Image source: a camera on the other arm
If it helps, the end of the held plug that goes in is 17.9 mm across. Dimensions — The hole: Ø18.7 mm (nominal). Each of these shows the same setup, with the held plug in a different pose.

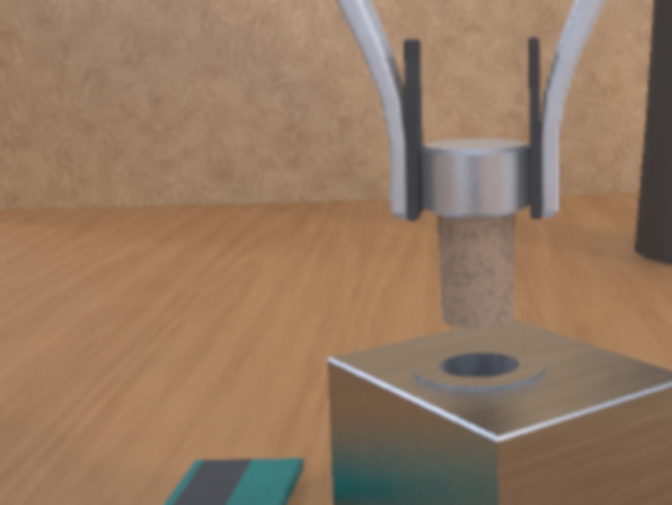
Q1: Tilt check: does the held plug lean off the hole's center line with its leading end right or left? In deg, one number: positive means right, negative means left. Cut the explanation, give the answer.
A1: 0
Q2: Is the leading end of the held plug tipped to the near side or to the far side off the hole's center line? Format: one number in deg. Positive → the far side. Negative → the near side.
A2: 0
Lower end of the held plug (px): (477, 318)
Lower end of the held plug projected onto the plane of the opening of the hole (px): (478, 364)
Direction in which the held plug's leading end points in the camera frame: [0.01, 0.99, 0.11]

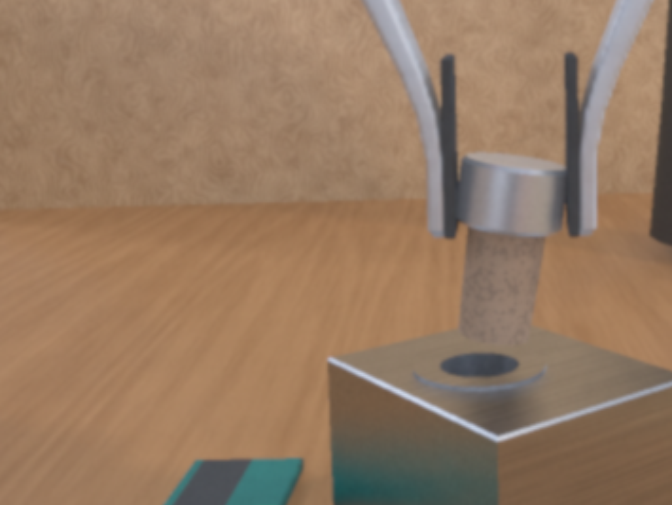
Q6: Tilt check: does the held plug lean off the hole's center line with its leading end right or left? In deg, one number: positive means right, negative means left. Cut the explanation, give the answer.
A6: -8
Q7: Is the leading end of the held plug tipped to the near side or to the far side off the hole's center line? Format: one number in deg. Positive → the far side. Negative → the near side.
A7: 0
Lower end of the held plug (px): (493, 333)
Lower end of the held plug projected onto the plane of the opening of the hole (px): (494, 364)
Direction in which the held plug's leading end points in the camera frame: [-0.13, 0.99, 0.11]

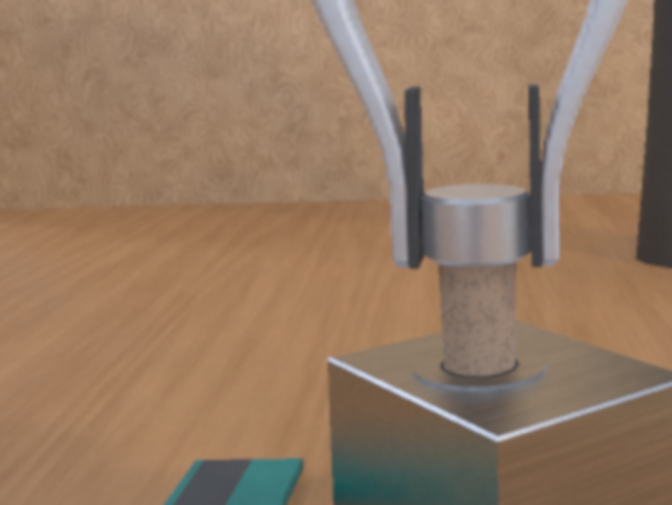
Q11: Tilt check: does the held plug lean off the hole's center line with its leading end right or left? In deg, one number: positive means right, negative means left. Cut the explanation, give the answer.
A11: 0
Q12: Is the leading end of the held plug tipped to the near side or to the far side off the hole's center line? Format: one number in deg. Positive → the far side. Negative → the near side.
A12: 0
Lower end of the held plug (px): (479, 364)
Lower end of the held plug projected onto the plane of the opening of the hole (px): (479, 364)
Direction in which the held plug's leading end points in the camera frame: [0.02, 0.99, 0.11]

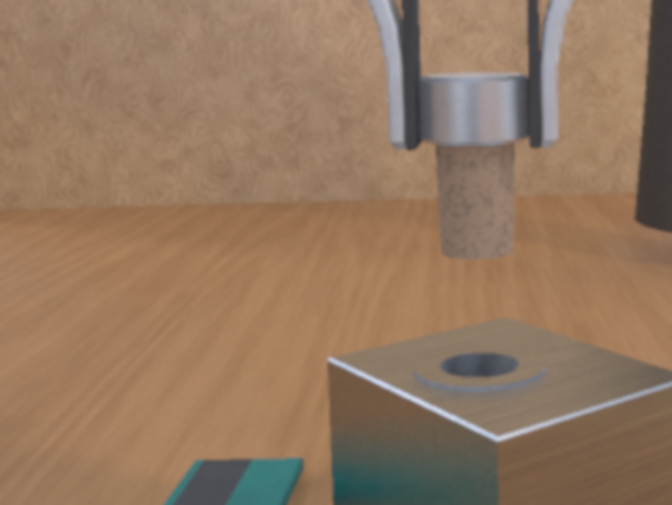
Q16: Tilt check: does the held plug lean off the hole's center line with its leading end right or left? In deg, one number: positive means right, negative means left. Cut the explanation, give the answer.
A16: 0
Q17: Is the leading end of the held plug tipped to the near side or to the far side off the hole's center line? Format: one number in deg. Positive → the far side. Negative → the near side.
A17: 0
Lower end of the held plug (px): (477, 251)
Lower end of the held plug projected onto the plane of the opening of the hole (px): (479, 364)
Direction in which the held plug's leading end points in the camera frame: [0.02, 0.99, 0.11]

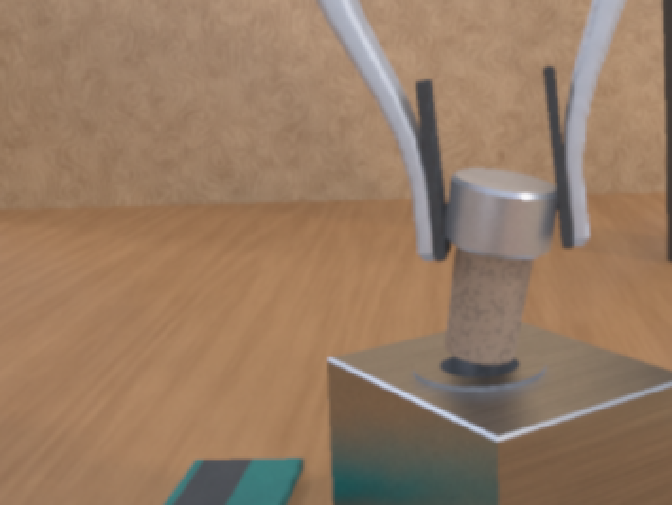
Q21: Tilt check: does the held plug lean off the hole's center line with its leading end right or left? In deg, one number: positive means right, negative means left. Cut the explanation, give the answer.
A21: -10
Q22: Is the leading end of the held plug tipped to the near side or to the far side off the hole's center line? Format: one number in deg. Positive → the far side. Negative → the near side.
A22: 4
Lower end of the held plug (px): (479, 350)
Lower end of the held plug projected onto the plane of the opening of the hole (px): (479, 364)
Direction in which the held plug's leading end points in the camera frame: [-0.15, 0.97, 0.17]

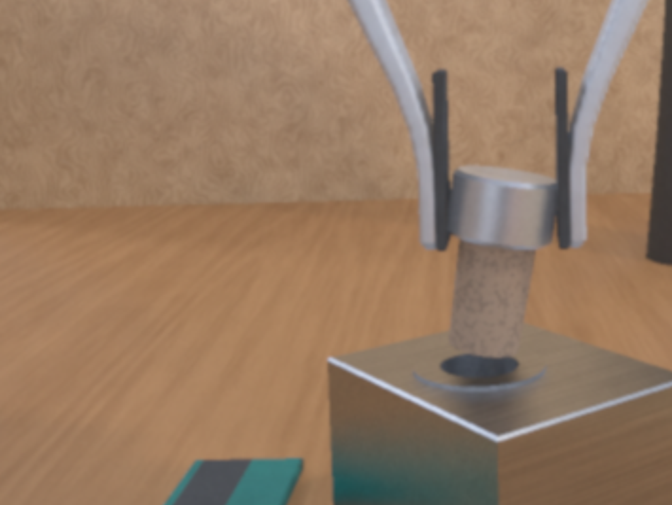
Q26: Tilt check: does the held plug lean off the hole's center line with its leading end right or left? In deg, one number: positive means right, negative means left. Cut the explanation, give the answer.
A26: -9
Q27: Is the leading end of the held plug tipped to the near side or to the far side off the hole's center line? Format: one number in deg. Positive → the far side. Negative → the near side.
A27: 0
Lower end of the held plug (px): (483, 345)
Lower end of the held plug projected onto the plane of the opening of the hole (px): (483, 362)
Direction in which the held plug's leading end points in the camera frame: [-0.14, 0.99, 0.10]

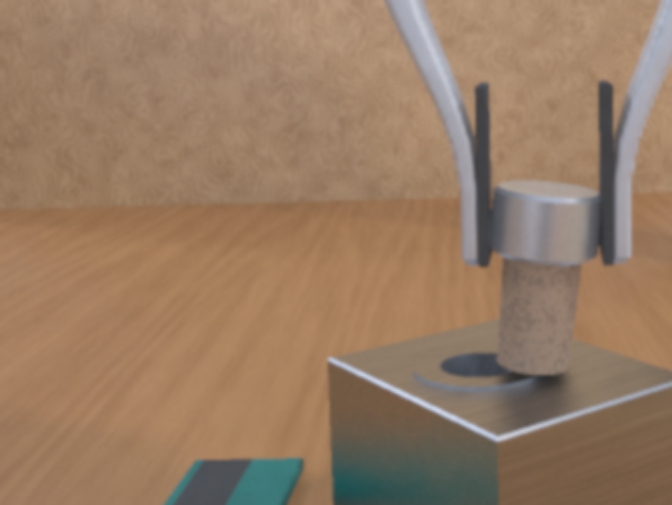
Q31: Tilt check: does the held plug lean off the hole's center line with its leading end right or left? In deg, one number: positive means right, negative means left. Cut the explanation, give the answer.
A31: -6
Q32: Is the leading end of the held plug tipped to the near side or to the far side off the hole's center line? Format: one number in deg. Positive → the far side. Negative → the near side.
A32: 0
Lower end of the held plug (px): (533, 362)
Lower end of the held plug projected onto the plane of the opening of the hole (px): (533, 366)
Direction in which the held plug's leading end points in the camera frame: [-0.08, 0.99, 0.11]
